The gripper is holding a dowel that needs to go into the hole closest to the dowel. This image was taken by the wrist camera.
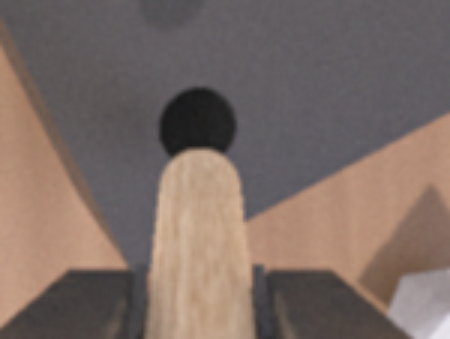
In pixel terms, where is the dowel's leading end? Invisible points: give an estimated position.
[200, 185]

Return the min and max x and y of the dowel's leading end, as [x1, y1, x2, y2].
[172, 158, 228, 213]

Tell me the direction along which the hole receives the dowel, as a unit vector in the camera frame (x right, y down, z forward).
[-0.25, -0.34, 0.91]

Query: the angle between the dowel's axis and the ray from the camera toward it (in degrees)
14

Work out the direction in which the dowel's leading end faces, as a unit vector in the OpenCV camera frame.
[0.00, -0.34, 0.94]

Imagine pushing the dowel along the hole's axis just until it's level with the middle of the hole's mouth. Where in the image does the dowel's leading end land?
[167, 153]

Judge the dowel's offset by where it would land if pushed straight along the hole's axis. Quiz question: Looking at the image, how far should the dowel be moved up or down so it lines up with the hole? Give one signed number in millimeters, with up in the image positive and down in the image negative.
+2.9 mm

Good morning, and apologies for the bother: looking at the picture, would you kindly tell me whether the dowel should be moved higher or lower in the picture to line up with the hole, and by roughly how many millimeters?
Higher, by 2.9 mm

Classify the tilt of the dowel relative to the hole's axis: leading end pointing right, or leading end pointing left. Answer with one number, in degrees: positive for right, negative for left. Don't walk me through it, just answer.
14

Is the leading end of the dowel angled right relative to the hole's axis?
Yes

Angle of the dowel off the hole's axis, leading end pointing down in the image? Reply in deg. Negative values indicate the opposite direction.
1

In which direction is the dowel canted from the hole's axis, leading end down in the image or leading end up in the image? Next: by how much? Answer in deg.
1° down

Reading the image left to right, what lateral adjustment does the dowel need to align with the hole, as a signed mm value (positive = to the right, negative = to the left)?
+3.7 mm
